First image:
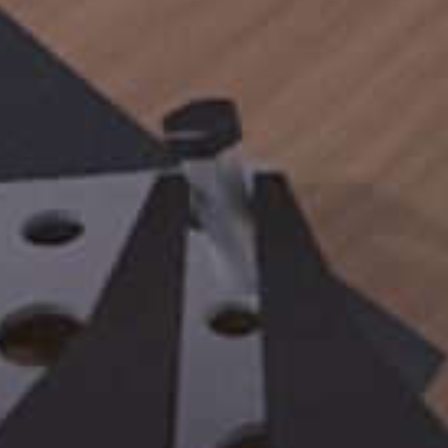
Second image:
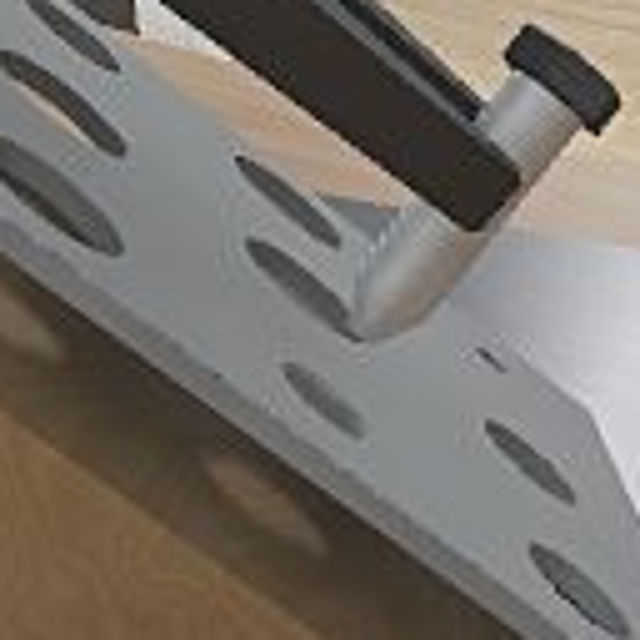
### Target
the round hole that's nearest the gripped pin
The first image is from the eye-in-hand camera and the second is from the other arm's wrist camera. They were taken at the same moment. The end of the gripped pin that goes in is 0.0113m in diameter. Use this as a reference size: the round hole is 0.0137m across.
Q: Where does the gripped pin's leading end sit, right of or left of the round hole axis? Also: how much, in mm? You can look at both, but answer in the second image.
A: Left, 2 mm

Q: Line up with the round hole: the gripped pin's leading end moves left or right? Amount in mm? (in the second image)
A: Right, 2 mm

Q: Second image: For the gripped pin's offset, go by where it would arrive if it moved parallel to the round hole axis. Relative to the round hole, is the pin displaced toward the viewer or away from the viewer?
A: Toward the viewer

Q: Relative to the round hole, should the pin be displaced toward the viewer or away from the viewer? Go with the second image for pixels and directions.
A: Away from the viewer

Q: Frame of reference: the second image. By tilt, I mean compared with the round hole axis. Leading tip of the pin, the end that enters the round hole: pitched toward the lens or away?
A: Toward the lens

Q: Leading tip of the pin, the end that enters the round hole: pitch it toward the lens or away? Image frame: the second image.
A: Away
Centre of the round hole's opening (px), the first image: (236, 315)
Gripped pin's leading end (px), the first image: (249, 290)
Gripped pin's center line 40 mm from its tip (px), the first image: (204, 136)
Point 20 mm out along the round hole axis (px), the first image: (232, 247)
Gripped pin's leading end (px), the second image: (358, 336)
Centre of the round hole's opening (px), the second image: (327, 401)
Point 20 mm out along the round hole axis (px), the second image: (426, 287)
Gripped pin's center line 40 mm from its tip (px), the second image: (553, 91)
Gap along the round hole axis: 10 mm
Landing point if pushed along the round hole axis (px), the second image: (308, 394)
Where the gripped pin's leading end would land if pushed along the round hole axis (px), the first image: (251, 323)
